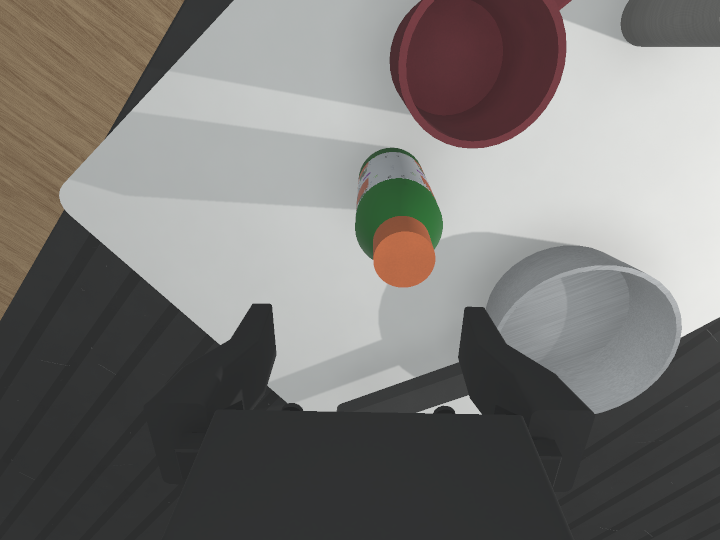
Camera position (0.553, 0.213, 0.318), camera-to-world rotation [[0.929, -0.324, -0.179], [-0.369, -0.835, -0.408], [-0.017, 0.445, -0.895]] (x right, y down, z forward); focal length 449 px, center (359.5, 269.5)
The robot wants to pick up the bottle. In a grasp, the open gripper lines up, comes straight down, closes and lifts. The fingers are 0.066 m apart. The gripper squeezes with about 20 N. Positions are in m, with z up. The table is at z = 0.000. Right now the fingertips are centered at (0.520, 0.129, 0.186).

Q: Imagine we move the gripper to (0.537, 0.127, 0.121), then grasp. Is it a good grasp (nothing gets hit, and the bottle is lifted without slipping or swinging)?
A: Yes

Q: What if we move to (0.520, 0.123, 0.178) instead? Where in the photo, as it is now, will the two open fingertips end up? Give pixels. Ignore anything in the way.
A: (286, 331) and (461, 334)

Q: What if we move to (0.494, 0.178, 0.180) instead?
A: (142, 227) and (342, 230)

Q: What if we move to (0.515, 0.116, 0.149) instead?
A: (292, 310) and (442, 312)

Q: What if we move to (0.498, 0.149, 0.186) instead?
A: (193, 303) and (384, 306)

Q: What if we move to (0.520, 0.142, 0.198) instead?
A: (248, 320) and (456, 323)

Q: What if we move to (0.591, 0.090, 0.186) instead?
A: (498, 356) and (682, 359)

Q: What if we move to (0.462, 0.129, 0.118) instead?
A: (199, 289) and (327, 291)

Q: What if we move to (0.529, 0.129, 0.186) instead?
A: (298, 322) and (487, 325)
